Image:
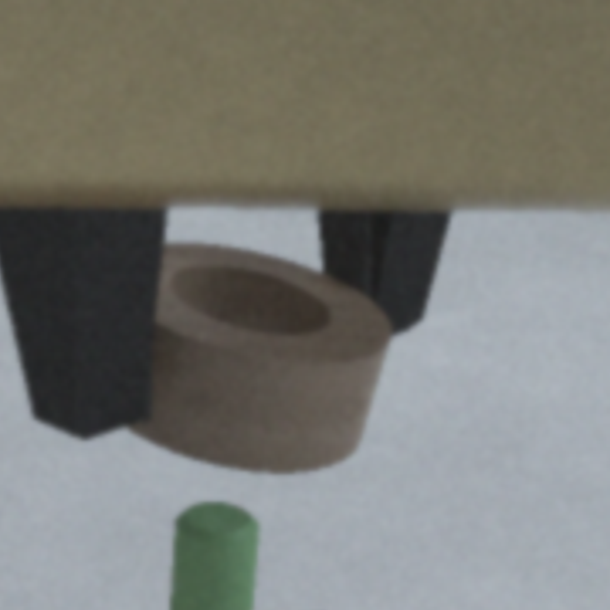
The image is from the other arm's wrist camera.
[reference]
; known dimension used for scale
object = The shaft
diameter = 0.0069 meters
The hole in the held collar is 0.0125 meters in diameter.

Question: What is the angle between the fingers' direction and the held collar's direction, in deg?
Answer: 13 degrees
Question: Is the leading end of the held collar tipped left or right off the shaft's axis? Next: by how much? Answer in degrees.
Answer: Left, 9 degrees
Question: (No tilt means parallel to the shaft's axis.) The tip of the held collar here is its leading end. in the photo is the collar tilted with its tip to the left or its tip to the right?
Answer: left
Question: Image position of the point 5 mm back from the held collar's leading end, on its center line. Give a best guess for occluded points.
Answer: (238, 347)
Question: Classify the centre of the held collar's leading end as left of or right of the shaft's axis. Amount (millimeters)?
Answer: Left, 0.1 mm
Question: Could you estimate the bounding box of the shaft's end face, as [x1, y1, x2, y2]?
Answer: [184, 501, 251, 531]
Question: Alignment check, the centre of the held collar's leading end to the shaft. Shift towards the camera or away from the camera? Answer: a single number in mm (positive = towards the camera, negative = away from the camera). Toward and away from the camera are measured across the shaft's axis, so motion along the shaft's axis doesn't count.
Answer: -1.3
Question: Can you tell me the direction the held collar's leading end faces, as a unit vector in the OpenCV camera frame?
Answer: [-0.19, 0.89, 0.42]
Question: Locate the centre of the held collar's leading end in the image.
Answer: (223, 405)
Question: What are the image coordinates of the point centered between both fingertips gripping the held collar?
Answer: (241, 376)
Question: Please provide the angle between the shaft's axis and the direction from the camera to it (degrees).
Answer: 64 degrees
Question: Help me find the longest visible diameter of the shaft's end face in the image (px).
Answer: 67 px
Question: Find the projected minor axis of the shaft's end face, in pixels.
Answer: 29 px
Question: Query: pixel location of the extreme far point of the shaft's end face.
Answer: (218, 501)
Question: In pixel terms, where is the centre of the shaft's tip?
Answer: (217, 516)
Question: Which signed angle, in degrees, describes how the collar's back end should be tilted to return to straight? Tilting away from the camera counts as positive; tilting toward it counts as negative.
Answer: +2°
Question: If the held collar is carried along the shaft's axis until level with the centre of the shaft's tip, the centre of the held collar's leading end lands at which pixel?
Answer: (215, 523)
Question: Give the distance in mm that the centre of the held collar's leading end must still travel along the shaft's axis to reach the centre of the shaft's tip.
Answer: 10.1 mm
